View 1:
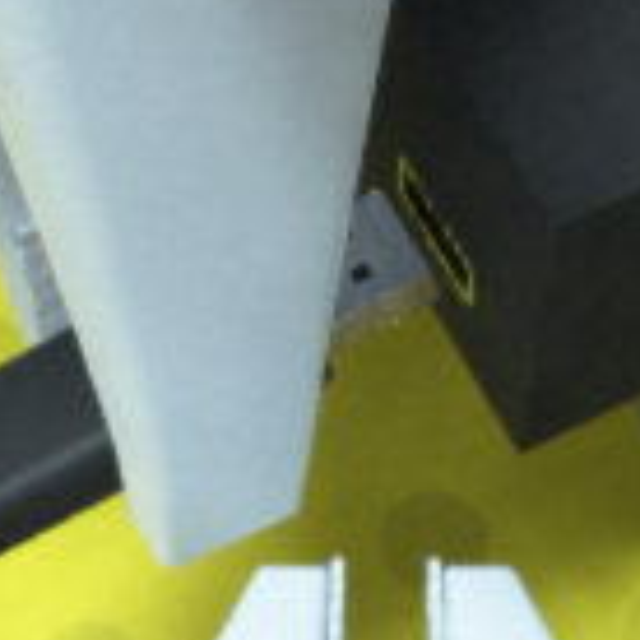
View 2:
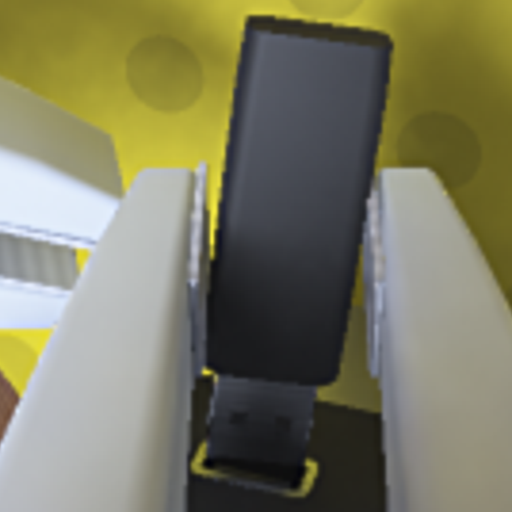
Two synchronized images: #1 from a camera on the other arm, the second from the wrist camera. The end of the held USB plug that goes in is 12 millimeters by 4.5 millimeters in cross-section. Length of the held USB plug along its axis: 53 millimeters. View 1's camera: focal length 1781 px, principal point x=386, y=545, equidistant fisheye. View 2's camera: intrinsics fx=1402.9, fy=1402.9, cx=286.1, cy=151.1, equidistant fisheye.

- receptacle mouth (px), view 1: x=435, y=230
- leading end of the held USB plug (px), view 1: x=412, y=241
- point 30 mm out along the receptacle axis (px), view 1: x=138, y=367
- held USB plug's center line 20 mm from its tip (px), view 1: x=219, y=341
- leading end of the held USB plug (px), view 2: x=254, y=452
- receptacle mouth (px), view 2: x=254, y=467
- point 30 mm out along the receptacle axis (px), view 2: x=269, y=260
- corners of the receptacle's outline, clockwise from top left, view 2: x=212, y=443, x=310, y=466, x=298, y=492, x=198, y=468
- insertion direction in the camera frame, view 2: [-0.07, 0.88, 0.46]
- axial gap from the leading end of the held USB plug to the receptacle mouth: 2.4 mm
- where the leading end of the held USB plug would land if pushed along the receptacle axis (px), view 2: x=253, y=467
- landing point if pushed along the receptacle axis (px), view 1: x=436, y=230
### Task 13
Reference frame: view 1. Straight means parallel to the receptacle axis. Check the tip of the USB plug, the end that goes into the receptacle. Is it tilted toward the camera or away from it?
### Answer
Toward the camera
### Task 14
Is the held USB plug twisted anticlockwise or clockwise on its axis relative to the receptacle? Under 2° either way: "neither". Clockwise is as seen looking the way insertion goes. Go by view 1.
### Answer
anticlockwise
